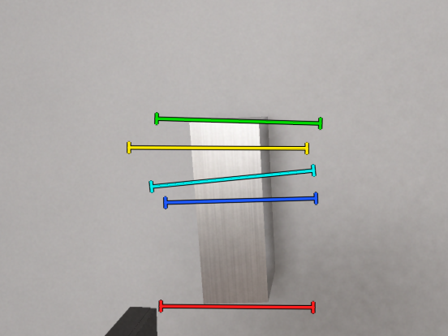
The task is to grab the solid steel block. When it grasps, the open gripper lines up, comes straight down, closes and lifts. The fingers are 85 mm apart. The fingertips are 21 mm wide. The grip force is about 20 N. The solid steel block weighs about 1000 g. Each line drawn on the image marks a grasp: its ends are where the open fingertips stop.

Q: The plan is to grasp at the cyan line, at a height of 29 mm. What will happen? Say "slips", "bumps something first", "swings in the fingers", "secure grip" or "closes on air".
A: secure grip
